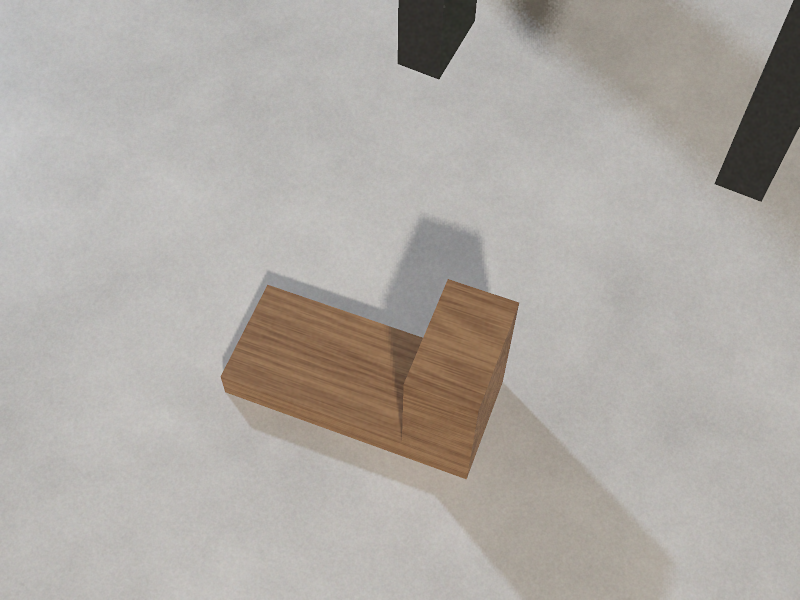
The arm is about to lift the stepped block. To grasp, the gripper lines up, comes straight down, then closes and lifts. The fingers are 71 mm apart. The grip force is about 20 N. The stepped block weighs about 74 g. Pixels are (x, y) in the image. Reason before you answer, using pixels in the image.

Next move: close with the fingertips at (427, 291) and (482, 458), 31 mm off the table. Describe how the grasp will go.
Way in: clear.
The fingers overlap it by 33 mm from their tips.
Width at the pads: 51 mm
Once gripped, the pads press on it head-on.
Weight: about 74 g
Center of mass: (407, 377), 20 mm horizontally from the middle of where it's gripped
The pads can hold that.
Answer: It's held firmly, and lifts cleanly.
